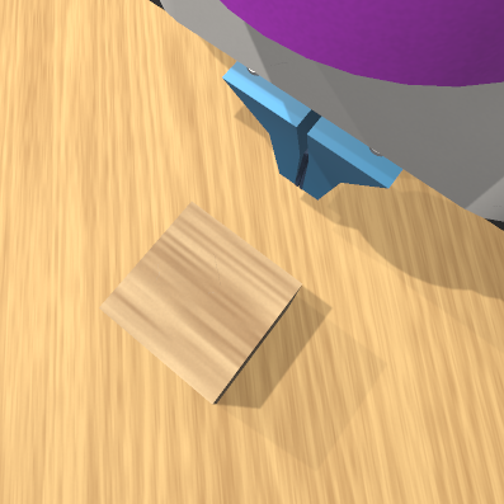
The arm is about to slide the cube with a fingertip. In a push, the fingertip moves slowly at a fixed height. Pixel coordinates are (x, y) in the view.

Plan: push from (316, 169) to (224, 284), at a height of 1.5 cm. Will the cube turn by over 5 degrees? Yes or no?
No
